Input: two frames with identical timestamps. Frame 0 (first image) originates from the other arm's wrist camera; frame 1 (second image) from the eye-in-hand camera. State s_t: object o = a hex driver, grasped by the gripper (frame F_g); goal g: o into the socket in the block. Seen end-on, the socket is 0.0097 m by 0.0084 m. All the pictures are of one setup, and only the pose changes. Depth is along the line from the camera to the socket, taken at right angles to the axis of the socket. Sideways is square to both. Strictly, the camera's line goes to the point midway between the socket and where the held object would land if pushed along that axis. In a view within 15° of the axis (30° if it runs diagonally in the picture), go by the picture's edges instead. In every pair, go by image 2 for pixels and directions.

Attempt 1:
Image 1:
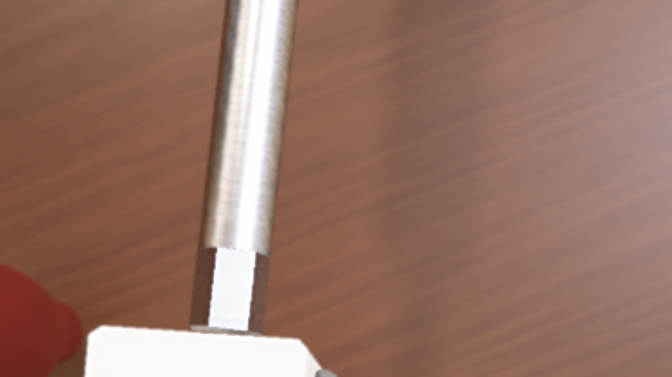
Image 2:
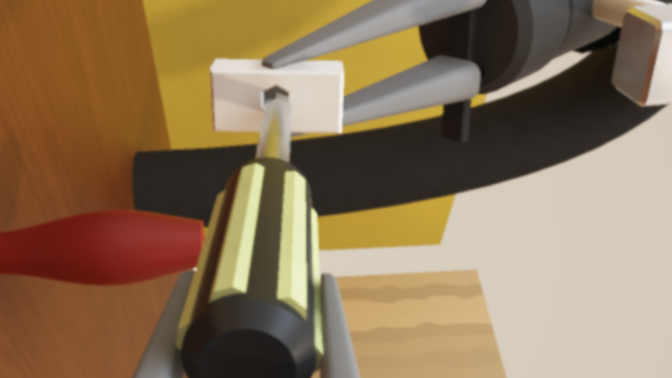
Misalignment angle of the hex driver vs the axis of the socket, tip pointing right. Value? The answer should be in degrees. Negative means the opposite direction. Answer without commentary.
0

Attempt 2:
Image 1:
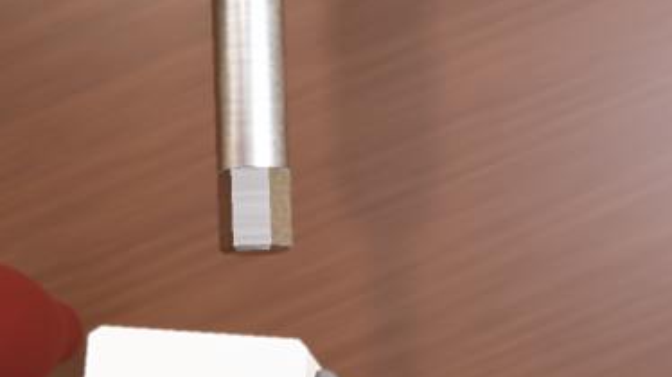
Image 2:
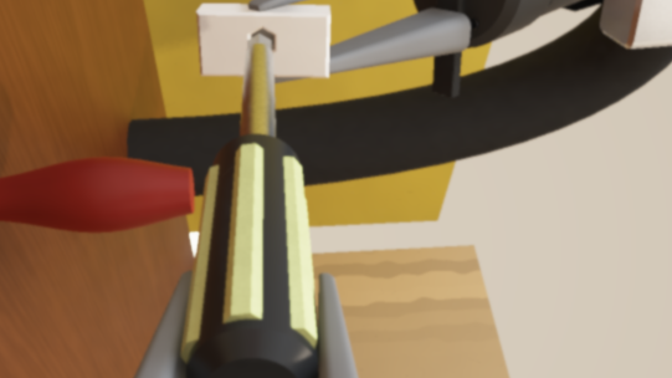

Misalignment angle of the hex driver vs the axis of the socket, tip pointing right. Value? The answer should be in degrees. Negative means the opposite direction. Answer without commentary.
-3

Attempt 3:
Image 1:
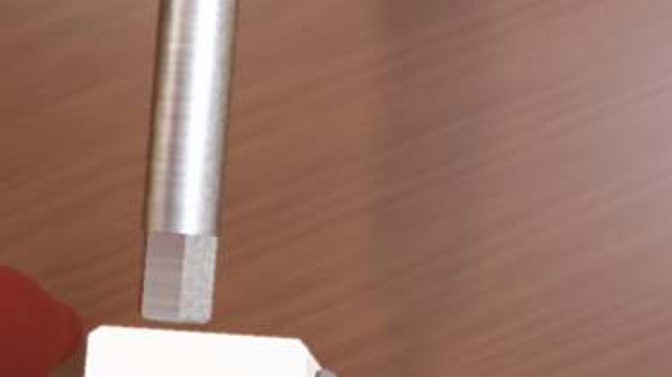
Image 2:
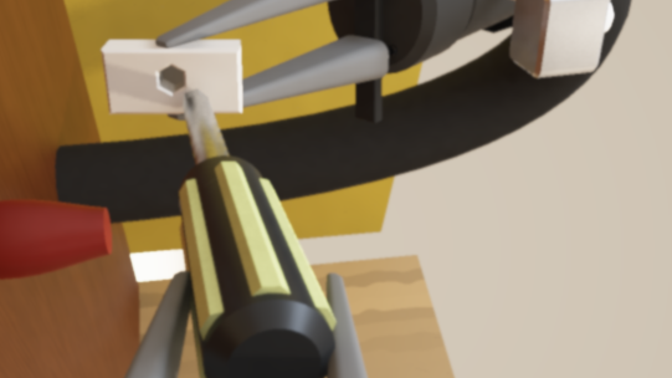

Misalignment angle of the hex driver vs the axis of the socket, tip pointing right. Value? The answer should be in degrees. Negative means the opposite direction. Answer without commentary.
-7
